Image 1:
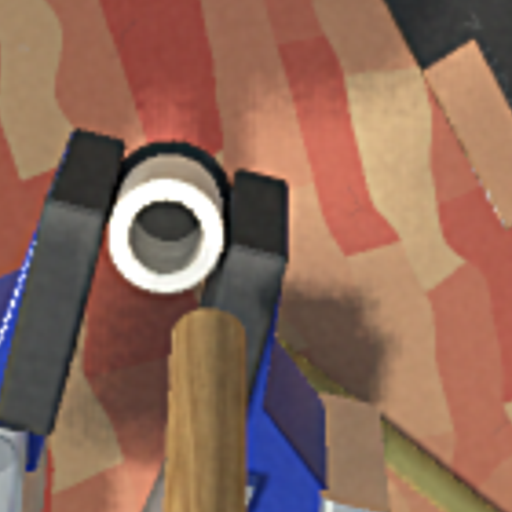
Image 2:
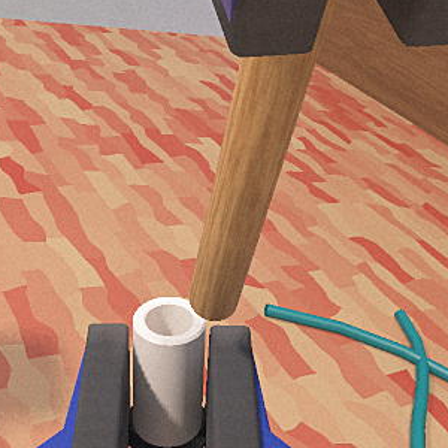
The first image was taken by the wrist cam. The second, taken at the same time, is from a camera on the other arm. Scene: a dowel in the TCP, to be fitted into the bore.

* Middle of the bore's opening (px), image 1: [166, 236]
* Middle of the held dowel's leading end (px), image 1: [209, 338]
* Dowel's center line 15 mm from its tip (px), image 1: [206, 438]
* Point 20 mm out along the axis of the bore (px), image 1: [161, 273]
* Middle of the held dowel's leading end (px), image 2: [213, 298]
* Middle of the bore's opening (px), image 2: [169, 318]
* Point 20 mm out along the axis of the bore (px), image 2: [172, 209]
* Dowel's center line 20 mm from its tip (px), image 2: [234, 219]
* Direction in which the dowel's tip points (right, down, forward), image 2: [-0.11, 0.70, 0.71]
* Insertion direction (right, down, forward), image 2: [-0.03, 0.93, 0.36]
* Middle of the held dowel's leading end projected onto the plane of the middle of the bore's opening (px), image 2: [210, 349]
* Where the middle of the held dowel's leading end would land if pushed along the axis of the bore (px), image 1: [208, 317]

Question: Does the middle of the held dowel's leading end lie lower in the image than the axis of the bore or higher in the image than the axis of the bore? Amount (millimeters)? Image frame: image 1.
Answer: Lower, 8.5 mm

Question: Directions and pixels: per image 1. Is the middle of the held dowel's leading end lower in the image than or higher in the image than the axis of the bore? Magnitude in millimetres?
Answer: Lower, 8.5 mm

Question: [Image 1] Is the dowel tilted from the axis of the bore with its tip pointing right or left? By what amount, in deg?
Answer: Right, 1.1°

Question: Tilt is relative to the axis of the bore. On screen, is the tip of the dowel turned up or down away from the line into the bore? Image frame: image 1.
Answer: up

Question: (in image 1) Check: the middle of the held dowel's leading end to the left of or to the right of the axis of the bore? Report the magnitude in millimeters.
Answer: Right, 4.3 mm

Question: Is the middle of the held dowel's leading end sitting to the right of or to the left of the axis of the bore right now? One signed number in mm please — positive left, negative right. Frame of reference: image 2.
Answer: -6.6

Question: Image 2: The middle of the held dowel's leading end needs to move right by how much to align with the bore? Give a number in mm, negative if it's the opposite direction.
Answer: -6.6

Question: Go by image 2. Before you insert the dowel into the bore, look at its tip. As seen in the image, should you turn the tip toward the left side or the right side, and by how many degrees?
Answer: The right side, 5.6 degrees

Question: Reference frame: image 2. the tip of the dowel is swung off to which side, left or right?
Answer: left

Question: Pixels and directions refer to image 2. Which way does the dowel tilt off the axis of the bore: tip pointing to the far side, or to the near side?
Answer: Far side

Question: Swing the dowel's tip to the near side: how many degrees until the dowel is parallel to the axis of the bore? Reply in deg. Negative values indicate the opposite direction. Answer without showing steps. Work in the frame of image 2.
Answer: 23.9
